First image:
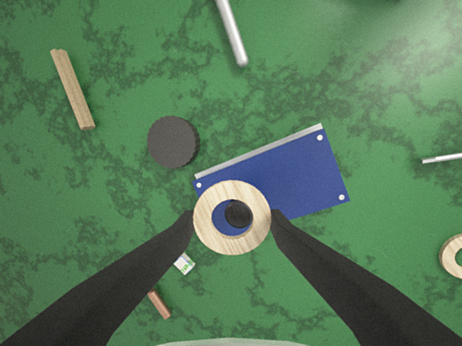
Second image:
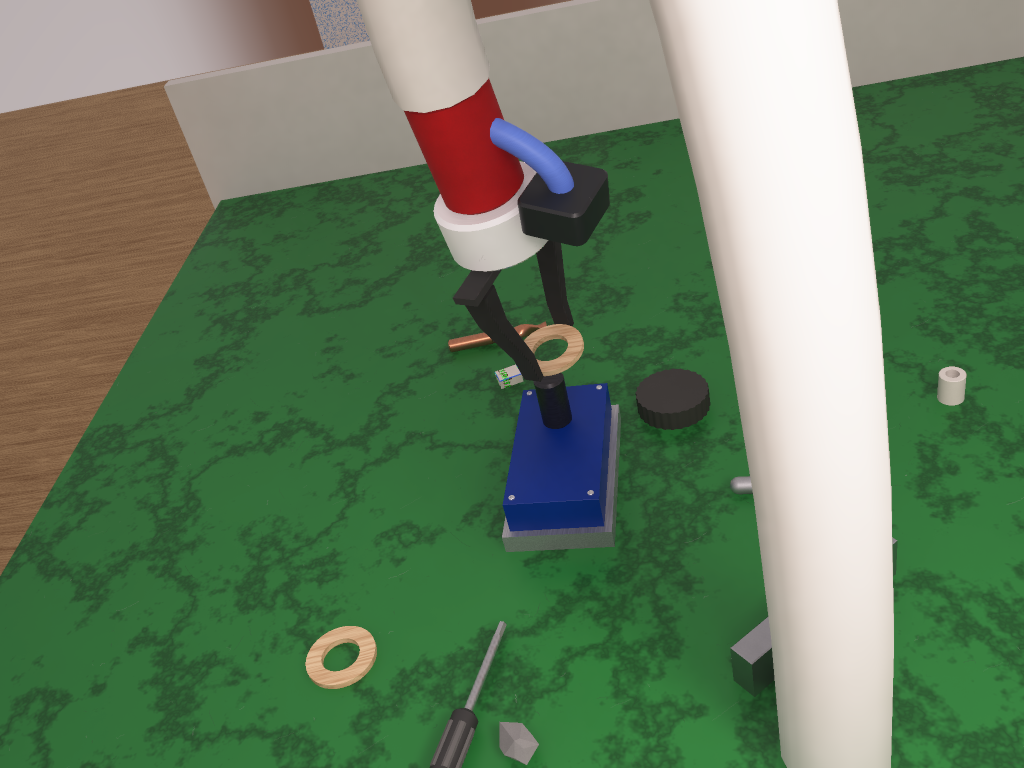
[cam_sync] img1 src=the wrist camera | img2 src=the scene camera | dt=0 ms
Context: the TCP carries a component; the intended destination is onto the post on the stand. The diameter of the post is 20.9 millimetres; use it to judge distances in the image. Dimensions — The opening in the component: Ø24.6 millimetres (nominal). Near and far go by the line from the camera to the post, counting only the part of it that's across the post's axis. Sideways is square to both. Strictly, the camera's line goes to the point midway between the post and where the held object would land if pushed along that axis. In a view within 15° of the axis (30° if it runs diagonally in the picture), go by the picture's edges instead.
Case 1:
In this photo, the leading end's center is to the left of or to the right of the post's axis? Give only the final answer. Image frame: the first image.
Left

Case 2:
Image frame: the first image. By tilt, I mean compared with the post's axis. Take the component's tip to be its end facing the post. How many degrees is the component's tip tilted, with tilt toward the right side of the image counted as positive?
-10°

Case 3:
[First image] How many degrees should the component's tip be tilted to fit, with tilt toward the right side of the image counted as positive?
10°

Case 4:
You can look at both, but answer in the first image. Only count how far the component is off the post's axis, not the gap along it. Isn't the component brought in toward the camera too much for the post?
Yes
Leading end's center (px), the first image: (232, 216)
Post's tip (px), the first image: (238, 215)
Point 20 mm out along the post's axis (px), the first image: (233, 226)
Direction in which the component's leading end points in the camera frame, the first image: [0.00, -0.19, 0.98]
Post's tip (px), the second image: (548, 376)
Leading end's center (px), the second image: (551, 352)
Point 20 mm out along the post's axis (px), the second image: (542, 353)
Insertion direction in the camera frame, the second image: [0.20, 0.79, 0.58]
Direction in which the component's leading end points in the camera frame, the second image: [0.31, 0.67, 0.67]
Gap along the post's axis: 21.8 mm
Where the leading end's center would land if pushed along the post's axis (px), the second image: (557, 378)
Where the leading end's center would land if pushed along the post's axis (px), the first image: (237, 205)

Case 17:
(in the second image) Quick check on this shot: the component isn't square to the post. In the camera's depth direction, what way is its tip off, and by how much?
Away from the camera, 8°

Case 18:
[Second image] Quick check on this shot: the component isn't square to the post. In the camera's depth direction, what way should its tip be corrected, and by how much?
Toward the camera, 8°

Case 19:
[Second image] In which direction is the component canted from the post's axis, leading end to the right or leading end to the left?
Right

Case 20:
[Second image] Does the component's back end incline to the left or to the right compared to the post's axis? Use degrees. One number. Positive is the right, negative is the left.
-7
